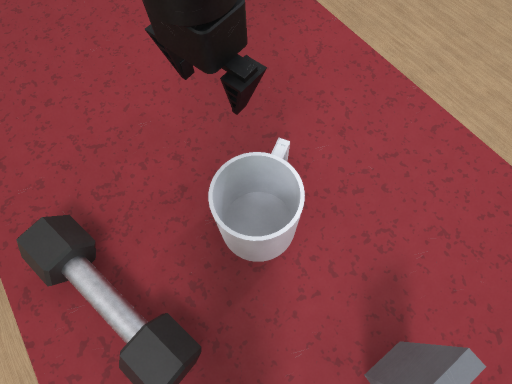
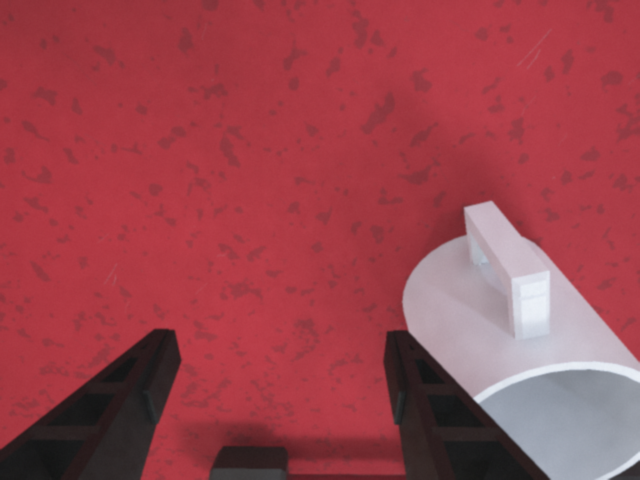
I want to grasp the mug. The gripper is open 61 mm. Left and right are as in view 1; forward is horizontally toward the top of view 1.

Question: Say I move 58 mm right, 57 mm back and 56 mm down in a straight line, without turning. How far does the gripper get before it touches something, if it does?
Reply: About 46 mm
